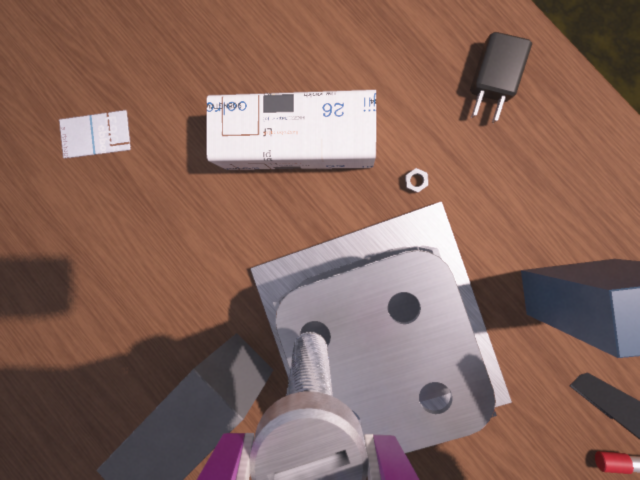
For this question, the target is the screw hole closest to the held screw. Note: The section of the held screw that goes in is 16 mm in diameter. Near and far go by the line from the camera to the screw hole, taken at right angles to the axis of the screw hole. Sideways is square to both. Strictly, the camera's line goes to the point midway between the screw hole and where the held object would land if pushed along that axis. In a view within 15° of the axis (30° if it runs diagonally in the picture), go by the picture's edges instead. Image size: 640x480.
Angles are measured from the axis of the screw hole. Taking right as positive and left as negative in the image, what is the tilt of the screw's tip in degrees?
-8°
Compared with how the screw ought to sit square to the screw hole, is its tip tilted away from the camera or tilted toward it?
Toward it
